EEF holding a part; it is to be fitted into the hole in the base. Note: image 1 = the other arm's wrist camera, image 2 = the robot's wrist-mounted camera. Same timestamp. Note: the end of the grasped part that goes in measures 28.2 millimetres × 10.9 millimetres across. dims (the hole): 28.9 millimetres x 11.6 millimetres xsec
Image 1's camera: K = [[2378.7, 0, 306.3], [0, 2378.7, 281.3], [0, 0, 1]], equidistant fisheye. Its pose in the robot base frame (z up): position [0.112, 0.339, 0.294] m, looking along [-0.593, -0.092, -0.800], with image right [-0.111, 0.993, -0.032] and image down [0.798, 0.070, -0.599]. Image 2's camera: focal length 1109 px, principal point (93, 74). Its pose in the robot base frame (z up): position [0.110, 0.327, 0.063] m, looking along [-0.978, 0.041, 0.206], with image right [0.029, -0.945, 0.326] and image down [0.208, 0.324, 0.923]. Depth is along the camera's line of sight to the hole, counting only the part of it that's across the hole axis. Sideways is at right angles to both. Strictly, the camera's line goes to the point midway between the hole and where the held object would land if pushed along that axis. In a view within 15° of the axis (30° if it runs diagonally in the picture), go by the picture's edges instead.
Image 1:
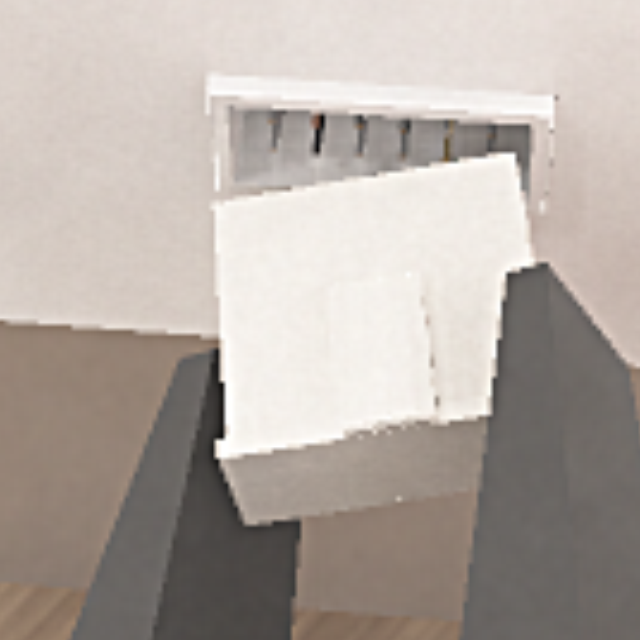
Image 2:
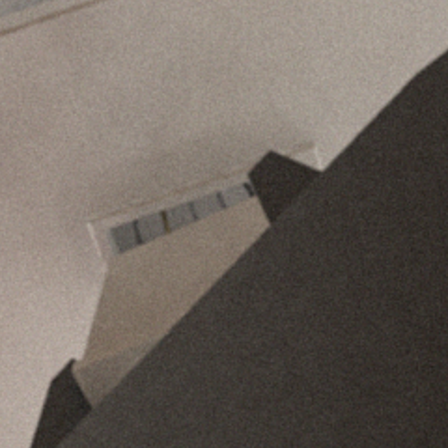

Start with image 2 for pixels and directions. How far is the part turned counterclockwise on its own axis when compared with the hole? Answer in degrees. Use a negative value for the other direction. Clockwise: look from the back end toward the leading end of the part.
9
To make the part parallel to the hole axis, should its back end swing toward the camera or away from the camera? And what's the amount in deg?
0°
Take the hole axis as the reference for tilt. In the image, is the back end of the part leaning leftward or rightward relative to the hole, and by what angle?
Leftward, 10°
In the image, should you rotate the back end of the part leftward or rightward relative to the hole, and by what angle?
Rightward, 10°
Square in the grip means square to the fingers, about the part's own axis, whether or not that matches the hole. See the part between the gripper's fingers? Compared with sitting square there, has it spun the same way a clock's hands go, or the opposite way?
It has spun the same way as a clock's hands, by 21°.
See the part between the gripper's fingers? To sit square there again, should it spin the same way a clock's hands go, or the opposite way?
It should spin the opposite way to a clock's hands, by 21°.
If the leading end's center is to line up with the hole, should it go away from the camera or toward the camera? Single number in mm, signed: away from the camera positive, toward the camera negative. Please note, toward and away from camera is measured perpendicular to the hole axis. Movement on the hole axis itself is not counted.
0.1
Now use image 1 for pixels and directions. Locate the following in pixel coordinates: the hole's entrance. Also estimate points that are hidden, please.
(379, 155)
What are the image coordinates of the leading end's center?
(372, 211)
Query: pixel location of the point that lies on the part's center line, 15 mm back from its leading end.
(386, 340)
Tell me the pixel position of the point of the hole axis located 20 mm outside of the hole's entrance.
(359, 324)
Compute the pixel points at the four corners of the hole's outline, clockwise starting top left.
(226, 105), (533, 125), (528, 203), (233, 183)
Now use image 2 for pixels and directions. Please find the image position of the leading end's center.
(225, 251)
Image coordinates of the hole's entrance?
(217, 234)
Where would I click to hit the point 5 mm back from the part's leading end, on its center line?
(224, 268)
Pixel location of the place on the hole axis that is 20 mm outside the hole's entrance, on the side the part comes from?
(241, 293)
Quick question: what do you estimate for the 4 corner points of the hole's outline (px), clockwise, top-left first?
(103, 229), (306, 161), (330, 238), (131, 305)
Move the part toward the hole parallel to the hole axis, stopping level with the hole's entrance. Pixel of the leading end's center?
(217, 233)
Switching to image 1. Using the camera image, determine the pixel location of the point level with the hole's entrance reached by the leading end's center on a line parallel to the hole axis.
(379, 155)
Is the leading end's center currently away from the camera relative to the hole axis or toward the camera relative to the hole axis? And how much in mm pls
away, 0.1 mm
